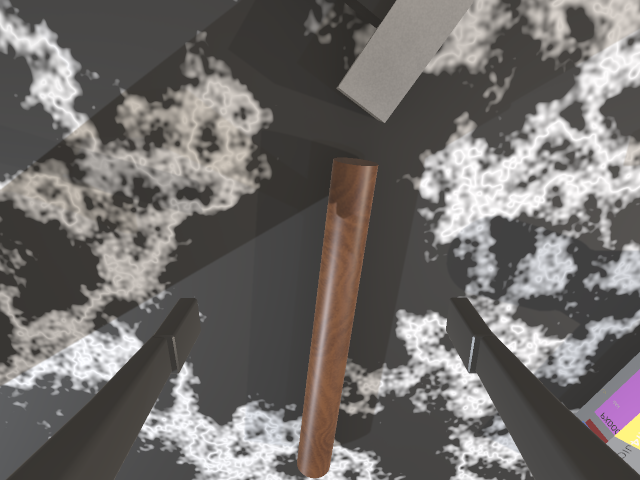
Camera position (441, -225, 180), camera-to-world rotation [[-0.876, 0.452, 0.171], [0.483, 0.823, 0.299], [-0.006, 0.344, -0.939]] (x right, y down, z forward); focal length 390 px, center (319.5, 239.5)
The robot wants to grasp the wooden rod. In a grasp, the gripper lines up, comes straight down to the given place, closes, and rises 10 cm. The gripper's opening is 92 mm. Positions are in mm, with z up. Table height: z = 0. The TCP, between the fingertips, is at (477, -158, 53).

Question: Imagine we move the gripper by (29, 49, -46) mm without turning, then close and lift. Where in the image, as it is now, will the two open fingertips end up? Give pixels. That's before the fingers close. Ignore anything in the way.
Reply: (234, 363) and (406, 362)

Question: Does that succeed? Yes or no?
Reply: Yes
